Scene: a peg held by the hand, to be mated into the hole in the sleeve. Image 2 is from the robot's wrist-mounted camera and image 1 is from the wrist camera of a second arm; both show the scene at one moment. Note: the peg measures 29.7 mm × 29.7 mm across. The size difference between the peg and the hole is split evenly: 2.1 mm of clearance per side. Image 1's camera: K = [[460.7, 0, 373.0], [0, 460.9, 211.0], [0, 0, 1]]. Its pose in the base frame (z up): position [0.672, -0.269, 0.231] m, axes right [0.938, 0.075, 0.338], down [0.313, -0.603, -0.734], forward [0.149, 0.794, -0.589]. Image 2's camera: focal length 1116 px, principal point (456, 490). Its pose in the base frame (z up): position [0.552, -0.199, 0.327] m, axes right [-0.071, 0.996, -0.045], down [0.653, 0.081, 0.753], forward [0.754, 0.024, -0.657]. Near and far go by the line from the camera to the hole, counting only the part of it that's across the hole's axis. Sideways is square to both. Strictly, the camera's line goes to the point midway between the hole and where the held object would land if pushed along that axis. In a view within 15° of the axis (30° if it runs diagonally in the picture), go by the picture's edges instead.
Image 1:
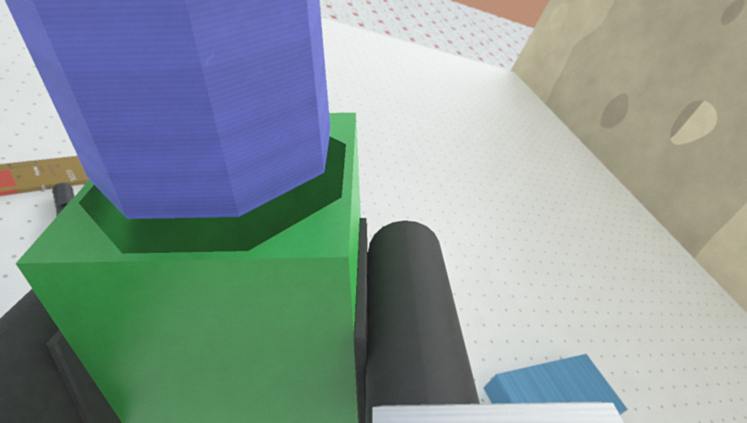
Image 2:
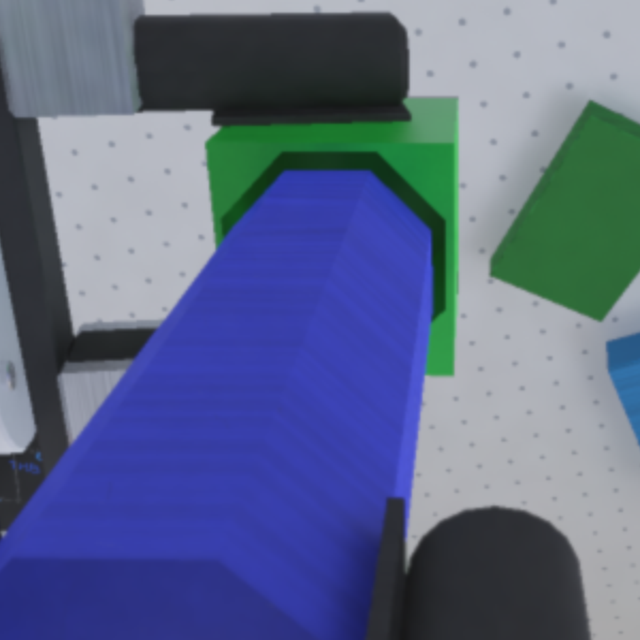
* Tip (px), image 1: (218, 150)
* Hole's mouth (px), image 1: (223, 171)
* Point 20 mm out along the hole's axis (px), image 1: (185, 21)
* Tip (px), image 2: (332, 271)
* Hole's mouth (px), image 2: (335, 264)
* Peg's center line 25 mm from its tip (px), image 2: (311, 327)
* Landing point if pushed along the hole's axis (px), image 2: (335, 264)
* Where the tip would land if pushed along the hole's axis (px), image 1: (223, 171)
